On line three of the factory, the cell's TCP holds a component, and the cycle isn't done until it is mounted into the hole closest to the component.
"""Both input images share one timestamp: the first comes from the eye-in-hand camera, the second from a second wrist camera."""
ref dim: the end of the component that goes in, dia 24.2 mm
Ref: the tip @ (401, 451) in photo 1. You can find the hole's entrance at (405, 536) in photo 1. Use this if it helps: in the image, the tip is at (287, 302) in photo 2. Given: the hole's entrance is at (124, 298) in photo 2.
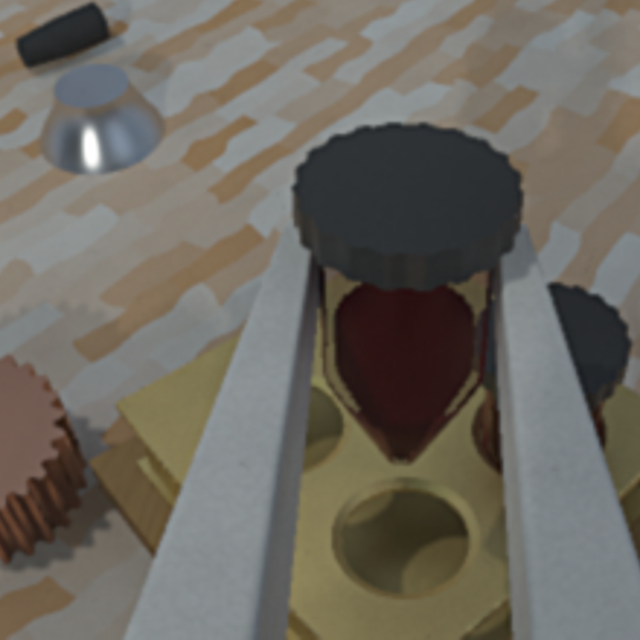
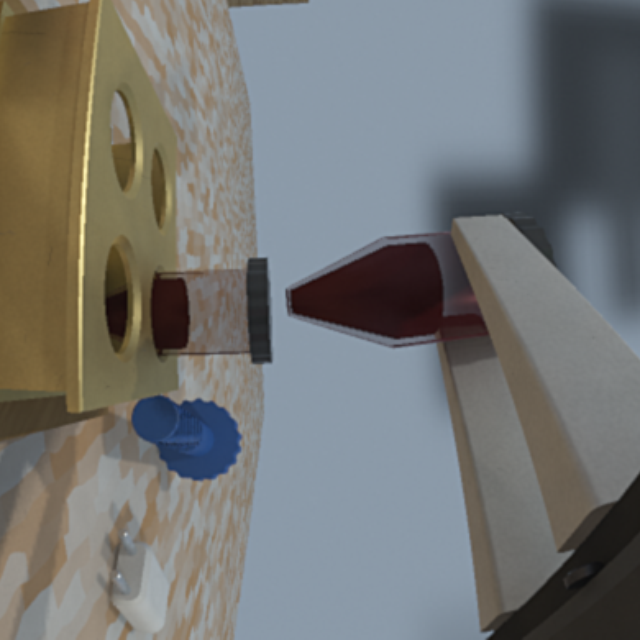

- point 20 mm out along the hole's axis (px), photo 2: (213, 296)
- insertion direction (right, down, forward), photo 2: [-1.00, 0.05, 0.06]
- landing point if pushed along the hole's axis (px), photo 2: (121, 307)
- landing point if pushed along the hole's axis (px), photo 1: (405, 549)
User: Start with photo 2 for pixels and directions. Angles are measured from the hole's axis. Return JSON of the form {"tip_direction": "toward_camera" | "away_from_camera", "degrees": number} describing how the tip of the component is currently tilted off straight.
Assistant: {"tip_direction": "toward_camera", "degrees": 5}
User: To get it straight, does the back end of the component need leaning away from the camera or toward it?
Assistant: Toward the camera
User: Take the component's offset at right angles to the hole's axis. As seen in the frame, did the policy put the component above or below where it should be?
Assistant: Below
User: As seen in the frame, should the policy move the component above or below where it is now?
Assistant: Above
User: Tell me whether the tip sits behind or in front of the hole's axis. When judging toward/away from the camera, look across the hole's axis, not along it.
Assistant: in front
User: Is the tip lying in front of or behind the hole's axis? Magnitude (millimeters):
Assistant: 2.4 mm in front
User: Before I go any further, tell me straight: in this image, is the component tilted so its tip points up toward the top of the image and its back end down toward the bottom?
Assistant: No
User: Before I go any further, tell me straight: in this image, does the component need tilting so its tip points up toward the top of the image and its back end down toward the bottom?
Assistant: Yes
